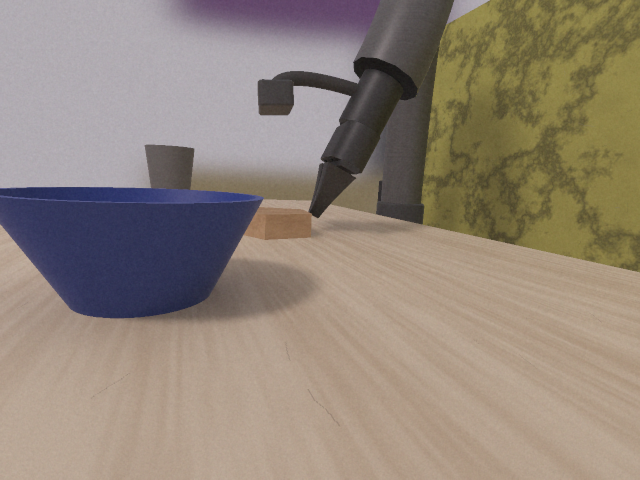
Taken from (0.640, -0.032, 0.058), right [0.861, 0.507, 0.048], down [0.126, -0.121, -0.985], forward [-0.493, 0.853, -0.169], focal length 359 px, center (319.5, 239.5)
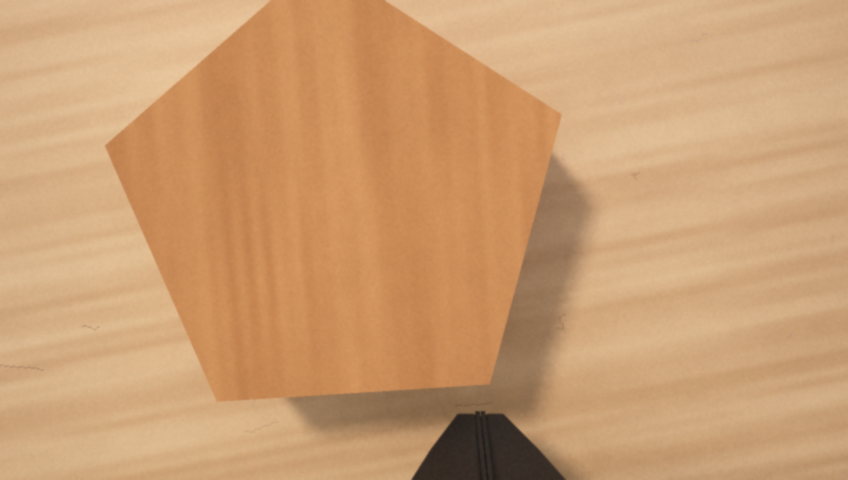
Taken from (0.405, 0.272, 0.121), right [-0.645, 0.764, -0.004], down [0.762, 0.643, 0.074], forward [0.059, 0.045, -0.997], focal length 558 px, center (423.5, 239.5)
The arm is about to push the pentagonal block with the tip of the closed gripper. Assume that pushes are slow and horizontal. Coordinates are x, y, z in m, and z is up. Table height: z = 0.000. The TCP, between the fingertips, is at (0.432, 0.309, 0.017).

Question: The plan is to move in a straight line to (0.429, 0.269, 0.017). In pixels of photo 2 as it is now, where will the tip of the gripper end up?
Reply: (325, 285)

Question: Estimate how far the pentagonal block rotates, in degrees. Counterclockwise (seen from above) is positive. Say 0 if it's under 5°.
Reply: -10

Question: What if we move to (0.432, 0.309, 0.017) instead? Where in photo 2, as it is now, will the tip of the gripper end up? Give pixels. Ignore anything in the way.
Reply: (480, 431)

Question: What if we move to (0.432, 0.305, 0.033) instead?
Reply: (470, 461)

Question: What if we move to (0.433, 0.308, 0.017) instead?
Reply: (473, 432)
